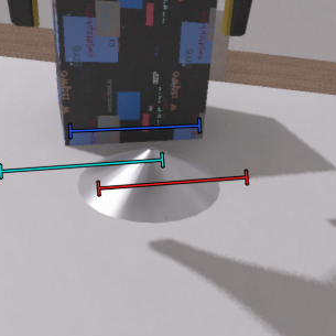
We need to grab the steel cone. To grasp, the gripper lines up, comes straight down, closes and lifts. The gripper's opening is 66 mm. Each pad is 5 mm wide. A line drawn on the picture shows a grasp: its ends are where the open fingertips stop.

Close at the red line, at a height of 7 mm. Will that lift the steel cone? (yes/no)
no
